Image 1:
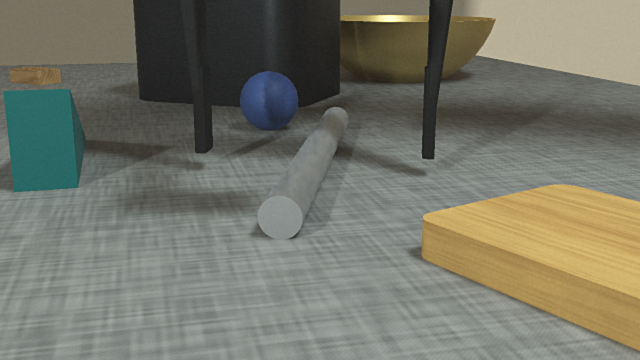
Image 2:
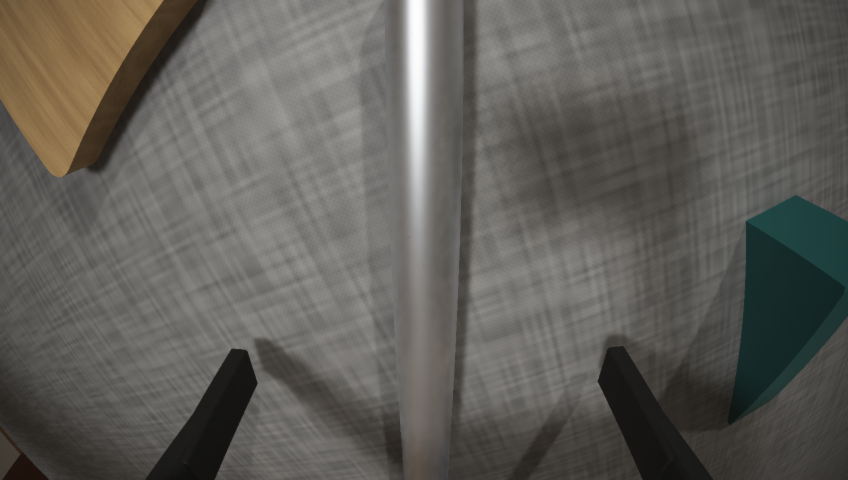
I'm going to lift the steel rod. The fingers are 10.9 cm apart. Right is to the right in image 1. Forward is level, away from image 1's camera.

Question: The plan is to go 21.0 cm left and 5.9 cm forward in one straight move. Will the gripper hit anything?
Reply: Yes.
